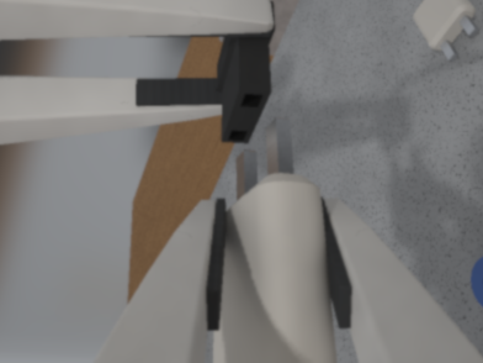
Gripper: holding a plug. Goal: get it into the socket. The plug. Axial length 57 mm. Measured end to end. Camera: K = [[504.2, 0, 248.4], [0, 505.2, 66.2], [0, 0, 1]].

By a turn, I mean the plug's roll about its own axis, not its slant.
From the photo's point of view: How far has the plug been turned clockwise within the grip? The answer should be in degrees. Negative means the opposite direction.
22
